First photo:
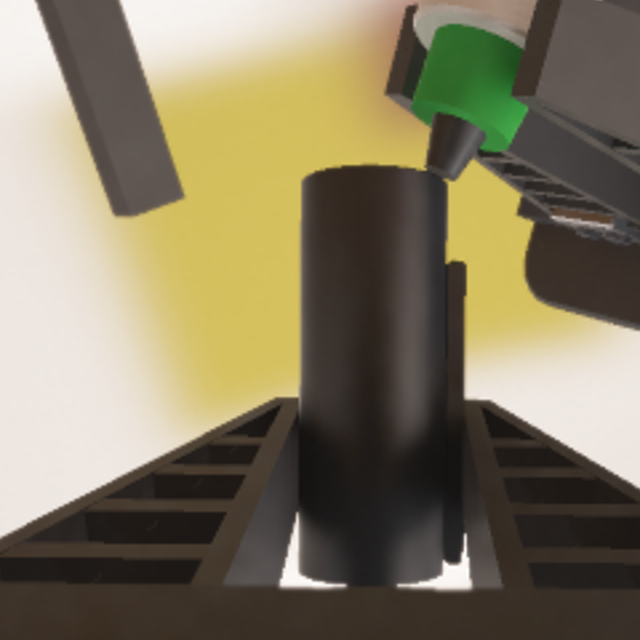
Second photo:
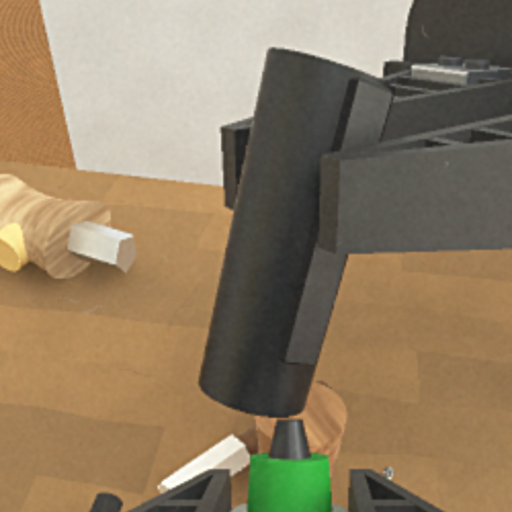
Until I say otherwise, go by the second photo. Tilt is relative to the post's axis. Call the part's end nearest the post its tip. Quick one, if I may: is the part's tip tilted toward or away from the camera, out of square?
Away
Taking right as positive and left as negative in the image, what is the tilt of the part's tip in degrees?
-14°
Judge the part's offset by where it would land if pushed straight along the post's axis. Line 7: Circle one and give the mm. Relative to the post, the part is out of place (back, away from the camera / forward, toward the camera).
Back, away from the camera, 4.8 mm
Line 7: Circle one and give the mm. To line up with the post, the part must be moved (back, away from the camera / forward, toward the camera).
Forward, toward the camera, 4.8 mm
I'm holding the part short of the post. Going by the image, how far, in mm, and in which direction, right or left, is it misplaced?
6.9 mm, left
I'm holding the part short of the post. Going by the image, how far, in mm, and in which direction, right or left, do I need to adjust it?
6.9 mm, right
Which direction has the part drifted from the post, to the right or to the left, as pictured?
It has drifted to the left.
